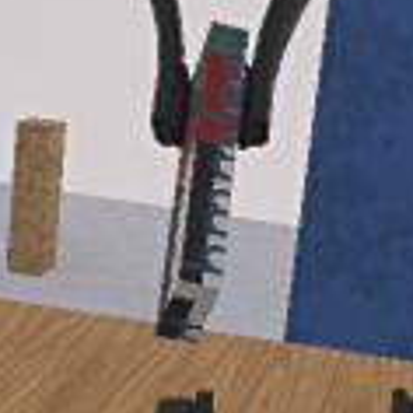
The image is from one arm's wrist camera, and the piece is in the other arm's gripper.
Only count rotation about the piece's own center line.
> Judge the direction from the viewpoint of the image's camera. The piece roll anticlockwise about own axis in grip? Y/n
no
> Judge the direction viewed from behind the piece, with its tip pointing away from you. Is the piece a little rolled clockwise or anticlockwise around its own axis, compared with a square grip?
anticlockwise
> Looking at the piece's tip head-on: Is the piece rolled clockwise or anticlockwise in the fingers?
clockwise
